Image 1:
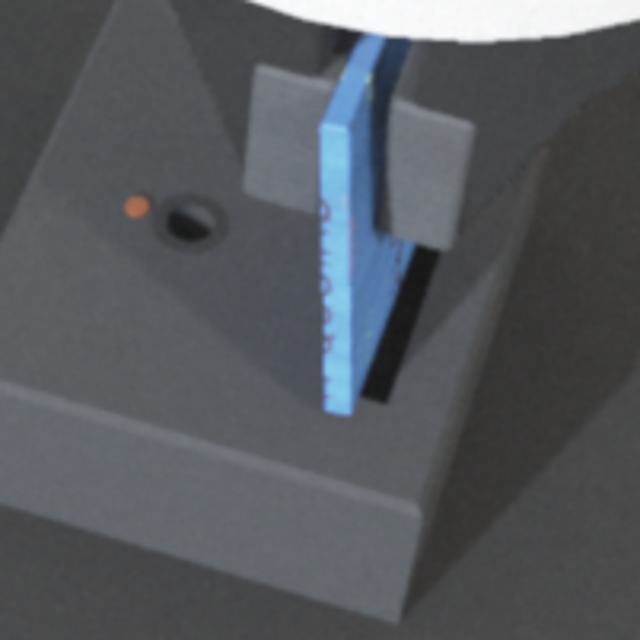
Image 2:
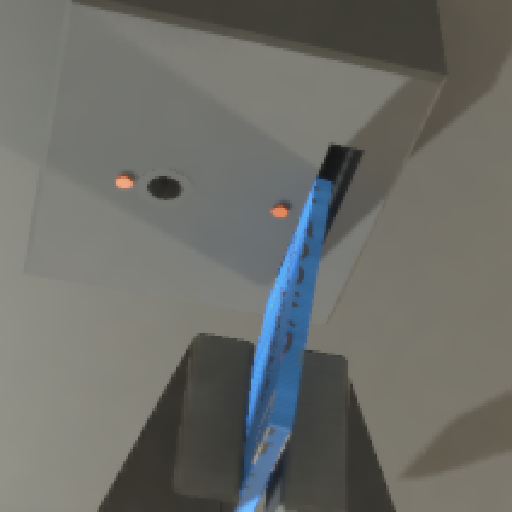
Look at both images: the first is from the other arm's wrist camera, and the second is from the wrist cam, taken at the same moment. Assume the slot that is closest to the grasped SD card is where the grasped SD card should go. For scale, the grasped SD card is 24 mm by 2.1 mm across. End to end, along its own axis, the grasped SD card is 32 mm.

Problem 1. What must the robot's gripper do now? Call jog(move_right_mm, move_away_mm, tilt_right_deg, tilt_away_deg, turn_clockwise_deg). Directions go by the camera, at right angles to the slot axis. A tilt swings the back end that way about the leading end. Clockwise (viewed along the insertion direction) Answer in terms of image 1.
jog(1.8, 4.4, 7, -4, 0)
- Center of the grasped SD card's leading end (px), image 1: [376, 312]
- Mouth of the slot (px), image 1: [403, 284]
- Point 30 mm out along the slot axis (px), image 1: [451, 43]
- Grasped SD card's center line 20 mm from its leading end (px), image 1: [377, 140]
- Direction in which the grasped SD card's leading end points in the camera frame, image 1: [0.06, 0.65, 0.76]
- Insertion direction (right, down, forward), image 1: [-0.04, 0.57, 0.82]
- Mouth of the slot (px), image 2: [318, 216]
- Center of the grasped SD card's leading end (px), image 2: [298, 244]
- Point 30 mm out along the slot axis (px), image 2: [311, 465]
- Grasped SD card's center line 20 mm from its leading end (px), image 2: [270, 386]
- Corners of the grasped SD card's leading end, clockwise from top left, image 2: [316, 176], [332, 180], [282, 305], [267, 301]
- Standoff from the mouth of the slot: 1.0 mm
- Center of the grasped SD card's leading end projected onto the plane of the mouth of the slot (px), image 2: [298, 237]
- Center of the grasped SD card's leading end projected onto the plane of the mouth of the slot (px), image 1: [375, 319]
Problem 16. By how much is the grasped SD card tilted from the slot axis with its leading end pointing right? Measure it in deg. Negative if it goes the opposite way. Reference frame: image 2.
7
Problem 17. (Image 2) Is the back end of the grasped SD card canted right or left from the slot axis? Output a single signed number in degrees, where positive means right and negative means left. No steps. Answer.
-7
